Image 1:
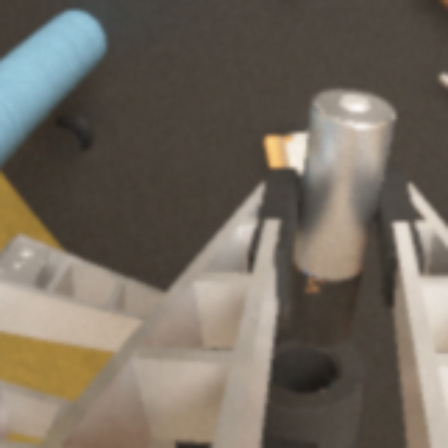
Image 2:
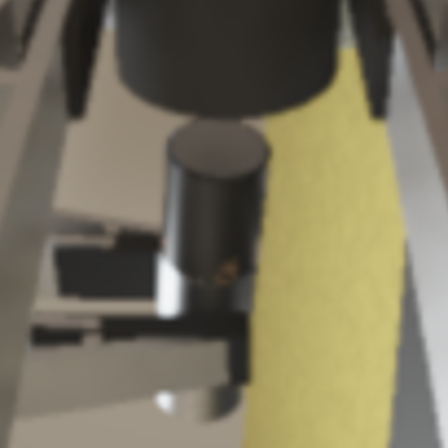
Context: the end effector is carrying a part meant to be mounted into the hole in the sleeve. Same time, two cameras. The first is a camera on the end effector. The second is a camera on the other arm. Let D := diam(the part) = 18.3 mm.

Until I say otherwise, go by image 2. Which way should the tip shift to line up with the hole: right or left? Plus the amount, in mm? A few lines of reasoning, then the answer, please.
Tip at x=218, y=146, hole at x=227, y=65
Gap along the axis ≈ 17.4 mm
Pushed straight in, it lands at x=218, y=55
Its miss has a component of 8.7 px left
Scale that way ≈ 6.19 px/mm
Offset = 8.7 / 6.19 = 1.4 mm
Answer: 1.4 mm right
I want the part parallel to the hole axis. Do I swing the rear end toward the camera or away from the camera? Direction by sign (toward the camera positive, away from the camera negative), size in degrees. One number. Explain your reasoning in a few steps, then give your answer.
Tip at x=218, y=146
50 mm back along its center line: x=204, y=344
If it were straight, that would be at x=219, y=358
The difference has a component of 13.5 px away from the camera
At about 3.41 px/mm, that's 13.5 / 3.41 = 4.0 mm
Its rear end leans asin(4.0 / 50) = 5° that way, so its tip points toward the camera
Answer: 5
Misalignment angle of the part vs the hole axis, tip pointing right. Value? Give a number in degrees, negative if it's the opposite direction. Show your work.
Tip at x=218, y=146
50 mm back along its center line: x=204, y=344
If it were straight, that would be at x=219, y=358
The difference has a component of 15.5 px left
At about 5.03 px/mm, that's 15.5 / 5.03 = 3.1 mm
Its rear end leans asin(3.1 / 50) = 4° that way, so its tip points right
Answer: 4
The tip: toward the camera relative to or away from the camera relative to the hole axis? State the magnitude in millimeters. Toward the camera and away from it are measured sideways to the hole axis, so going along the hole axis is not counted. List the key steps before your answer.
Image 2: tip at x=218, y=146, hole at x=227, y=65
Image 1: tip at x=317, y=324, hole at x=303, y=365
Let g be the gap along the axis, d the offset away from image 2's camera, and s the offset to the right in image 2
s ≈ -1.4 mm
In image 2 it looks 13.9 mm out along the axis: 0.89 g - 0.46 d = 13.9
In image 1 it looks 3.4 mm across the axis (right is positive): 1.0 d + 0.03 s = 3.4
Solving: g = 17.4 mm, d = 3.4 mm
Answer: 3.4 mm away
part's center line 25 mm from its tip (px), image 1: x=329, y=252
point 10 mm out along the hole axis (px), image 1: x=304, y=340
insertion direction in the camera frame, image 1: [-0.07, 0.89, 0.45]
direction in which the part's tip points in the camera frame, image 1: [-0.15, 0.85, 0.50]
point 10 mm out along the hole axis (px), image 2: x=227, y=119
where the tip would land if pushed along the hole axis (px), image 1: x=314, y=369
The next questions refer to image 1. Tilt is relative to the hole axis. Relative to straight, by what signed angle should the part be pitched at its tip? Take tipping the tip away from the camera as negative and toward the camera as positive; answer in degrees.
+4°
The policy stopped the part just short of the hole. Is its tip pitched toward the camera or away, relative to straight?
Its tip is pitched away from the camera.
